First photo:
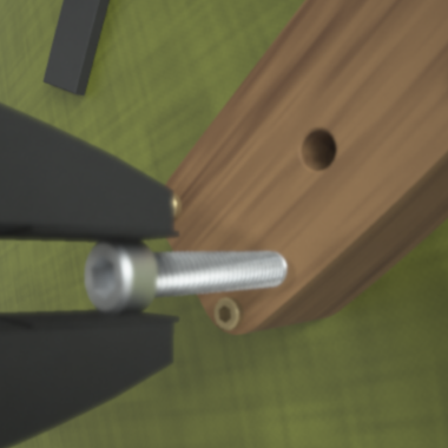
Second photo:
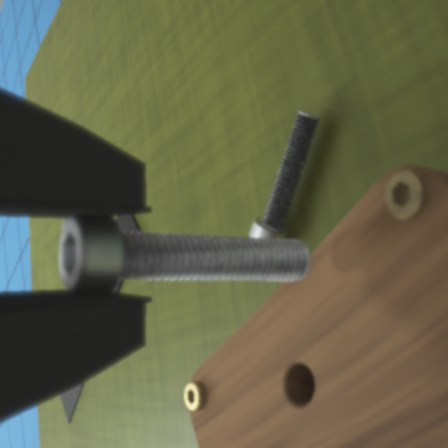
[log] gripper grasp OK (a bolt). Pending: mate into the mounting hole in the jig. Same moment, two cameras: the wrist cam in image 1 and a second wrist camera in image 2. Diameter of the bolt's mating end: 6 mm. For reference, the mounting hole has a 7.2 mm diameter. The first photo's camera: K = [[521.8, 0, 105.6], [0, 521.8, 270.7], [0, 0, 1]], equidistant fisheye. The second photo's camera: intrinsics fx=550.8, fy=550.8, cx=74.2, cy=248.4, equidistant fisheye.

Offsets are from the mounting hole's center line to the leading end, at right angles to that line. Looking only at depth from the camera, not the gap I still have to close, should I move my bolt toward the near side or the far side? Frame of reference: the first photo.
Toward the near side.
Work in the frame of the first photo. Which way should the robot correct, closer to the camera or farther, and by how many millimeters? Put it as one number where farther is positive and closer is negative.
-2 mm
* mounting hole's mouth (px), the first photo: (317, 149)
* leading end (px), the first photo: (273, 269)
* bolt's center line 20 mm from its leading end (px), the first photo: (188, 273)
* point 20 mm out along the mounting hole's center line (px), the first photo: (245, 130)
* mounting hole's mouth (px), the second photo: (298, 384)
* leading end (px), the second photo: (298, 260)
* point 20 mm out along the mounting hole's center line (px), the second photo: (195, 398)
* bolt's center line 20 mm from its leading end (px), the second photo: (179, 256)
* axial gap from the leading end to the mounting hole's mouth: 7 mm
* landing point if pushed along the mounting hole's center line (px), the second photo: (330, 261)
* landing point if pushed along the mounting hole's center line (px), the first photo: (295, 268)
